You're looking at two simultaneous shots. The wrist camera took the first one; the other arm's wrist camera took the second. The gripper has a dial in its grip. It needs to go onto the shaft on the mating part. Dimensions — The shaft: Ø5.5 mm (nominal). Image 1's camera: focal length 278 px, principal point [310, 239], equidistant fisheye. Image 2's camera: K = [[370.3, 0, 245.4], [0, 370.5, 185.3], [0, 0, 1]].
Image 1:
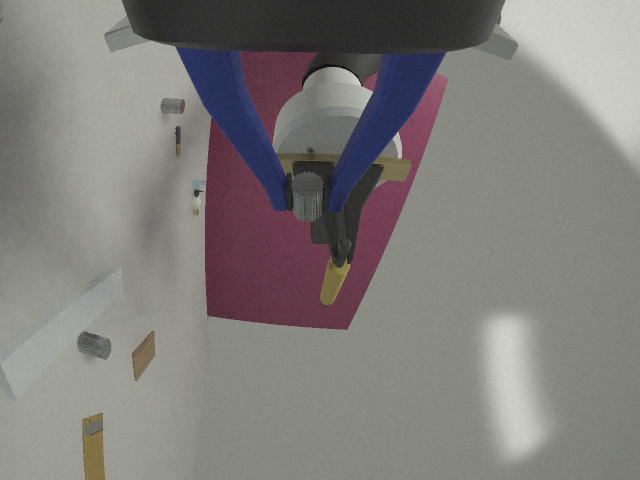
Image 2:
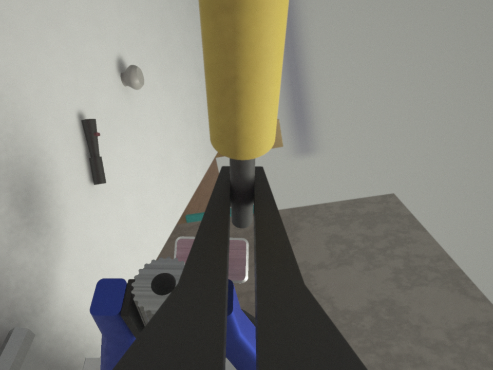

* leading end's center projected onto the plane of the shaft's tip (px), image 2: [162, 281]
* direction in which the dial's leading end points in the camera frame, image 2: [0.04, -0.68, -0.74]

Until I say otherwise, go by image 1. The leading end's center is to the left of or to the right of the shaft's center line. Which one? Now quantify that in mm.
20.4 mm left

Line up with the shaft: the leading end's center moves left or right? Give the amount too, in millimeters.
20.4 mm right
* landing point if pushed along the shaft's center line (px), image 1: [307, 211]

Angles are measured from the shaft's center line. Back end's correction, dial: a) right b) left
a

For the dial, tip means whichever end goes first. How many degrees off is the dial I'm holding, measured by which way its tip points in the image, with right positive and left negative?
1.7°

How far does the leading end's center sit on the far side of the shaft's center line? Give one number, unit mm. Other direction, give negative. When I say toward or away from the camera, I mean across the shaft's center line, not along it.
13.8

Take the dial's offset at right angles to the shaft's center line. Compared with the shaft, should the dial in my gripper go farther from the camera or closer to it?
It should go closer to the camera.
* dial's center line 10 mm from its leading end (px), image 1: [307, 197]
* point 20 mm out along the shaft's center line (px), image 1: [352, 222]
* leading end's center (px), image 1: [307, 209]
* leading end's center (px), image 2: [163, 283]
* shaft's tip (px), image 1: [346, 242]
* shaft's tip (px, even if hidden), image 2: [241, 221]
